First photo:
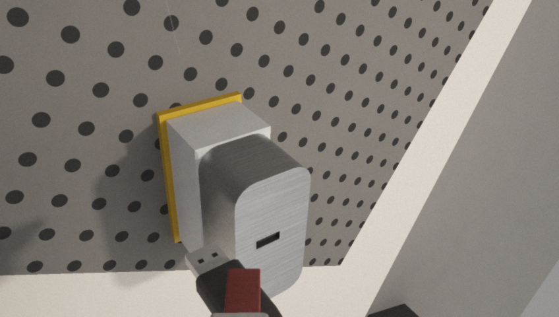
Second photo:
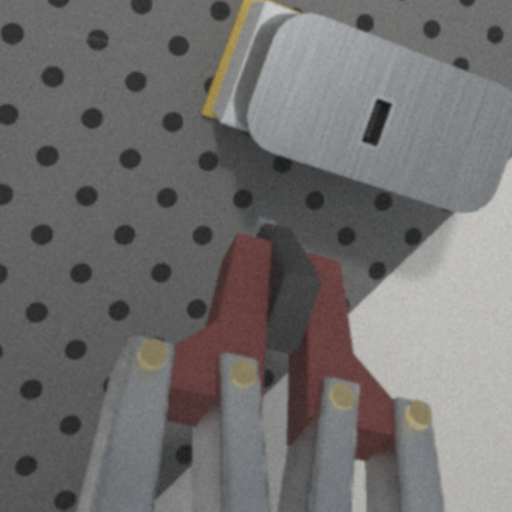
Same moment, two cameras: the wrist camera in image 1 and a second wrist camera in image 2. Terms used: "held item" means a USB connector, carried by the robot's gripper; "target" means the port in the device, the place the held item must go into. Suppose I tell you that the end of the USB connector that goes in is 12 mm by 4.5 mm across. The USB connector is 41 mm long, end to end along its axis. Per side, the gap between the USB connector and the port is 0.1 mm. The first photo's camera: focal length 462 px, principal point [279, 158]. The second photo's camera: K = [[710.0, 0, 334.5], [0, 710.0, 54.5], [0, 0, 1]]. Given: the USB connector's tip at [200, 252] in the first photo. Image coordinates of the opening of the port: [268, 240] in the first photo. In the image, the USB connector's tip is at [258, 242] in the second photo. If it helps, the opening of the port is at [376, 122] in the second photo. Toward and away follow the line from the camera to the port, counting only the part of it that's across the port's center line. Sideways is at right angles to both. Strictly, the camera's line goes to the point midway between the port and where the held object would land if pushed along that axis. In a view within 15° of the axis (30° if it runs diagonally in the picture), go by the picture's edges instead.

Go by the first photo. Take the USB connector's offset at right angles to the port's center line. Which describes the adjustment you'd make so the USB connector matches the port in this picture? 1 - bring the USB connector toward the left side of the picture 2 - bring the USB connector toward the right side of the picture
2
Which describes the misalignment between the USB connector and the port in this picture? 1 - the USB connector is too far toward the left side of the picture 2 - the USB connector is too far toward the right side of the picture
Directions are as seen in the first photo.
1
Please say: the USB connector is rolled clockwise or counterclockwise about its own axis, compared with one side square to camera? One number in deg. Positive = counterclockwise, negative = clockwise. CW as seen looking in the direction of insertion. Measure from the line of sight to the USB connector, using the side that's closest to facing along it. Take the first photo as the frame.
-21
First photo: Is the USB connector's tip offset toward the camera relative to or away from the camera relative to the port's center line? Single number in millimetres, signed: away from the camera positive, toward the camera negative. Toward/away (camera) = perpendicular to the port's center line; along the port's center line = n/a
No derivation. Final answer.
-35.9
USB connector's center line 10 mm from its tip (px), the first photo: [214, 270]
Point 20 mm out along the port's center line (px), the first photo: [295, 269]
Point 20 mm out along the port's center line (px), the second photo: [403, 135]
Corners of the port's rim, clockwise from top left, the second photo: [376, 97], [392, 103], [377, 147], [361, 141]
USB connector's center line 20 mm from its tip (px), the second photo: [272, 271]
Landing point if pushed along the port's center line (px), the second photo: [252, 229]
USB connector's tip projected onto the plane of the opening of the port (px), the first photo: [187, 234]
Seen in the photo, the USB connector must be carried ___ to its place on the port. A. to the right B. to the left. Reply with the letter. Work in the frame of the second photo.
A
